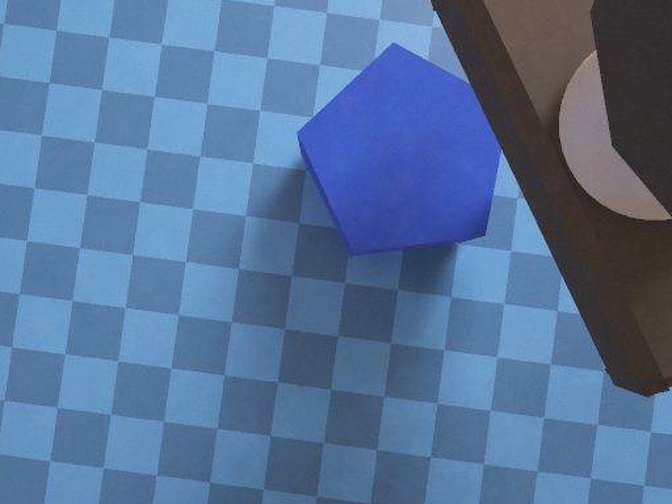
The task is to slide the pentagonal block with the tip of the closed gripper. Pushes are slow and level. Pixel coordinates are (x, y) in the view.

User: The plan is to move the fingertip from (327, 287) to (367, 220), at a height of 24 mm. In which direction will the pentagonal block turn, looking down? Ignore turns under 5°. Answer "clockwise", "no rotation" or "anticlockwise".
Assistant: no rotation
